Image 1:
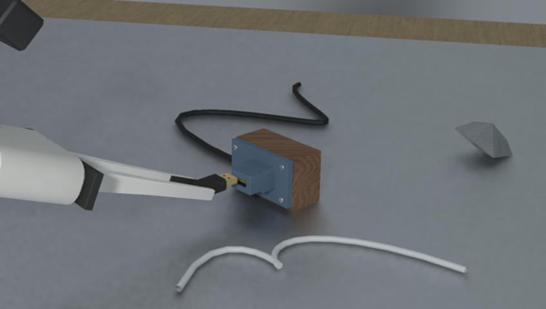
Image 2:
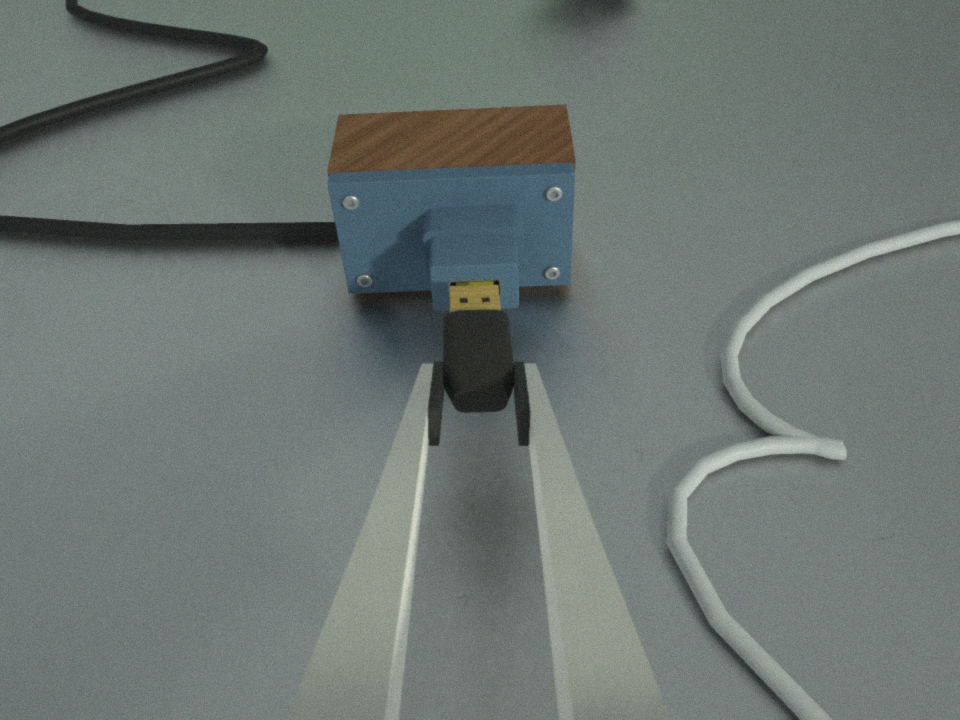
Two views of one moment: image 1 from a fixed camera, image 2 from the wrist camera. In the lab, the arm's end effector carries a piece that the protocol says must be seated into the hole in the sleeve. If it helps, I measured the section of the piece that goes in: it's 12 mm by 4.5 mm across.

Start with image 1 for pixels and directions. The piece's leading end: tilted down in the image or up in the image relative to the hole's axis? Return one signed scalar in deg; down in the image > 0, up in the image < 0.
-0.4
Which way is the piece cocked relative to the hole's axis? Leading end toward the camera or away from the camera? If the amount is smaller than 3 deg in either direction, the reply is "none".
none
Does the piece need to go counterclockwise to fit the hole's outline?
Yes
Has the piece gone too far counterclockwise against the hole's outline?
No
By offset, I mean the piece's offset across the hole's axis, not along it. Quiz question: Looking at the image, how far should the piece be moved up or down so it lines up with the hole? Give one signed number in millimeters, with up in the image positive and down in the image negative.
-5 mm
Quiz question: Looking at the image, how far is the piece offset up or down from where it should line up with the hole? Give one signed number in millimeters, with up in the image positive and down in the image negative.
+5 mm
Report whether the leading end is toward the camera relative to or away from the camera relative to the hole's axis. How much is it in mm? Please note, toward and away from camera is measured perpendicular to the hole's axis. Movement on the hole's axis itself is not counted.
toward, 3 mm
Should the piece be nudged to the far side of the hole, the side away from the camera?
Yes
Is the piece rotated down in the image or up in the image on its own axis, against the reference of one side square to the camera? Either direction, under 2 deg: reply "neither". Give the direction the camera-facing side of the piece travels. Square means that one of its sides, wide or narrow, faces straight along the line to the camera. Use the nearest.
down
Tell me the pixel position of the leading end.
[232, 177]
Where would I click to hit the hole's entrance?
[240, 182]
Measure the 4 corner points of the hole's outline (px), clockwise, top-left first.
[235, 176], [246, 181], [246, 187], [235, 182]
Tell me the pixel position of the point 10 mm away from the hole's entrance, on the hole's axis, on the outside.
[230, 185]
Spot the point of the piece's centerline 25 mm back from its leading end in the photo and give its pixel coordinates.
[206, 186]
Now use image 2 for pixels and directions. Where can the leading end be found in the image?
[473, 291]
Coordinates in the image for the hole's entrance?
[475, 288]
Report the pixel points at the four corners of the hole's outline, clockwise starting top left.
[449, 282], [499, 279], [500, 295], [451, 297]
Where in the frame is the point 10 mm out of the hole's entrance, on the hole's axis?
[475, 314]
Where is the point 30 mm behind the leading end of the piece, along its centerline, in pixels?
[479, 379]
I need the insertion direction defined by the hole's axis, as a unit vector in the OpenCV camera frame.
[-0.01, -0.70, 0.71]
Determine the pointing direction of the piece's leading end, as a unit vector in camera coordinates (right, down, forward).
[-0.04, -0.70, 0.72]
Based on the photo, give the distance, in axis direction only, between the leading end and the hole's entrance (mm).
8 mm
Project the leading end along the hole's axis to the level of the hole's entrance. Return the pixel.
[473, 270]
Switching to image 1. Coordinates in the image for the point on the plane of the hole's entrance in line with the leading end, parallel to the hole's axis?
[240, 174]
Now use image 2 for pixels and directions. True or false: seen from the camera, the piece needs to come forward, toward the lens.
False
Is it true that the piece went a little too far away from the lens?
No
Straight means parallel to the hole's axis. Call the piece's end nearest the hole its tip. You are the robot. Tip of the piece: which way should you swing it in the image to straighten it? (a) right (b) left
a
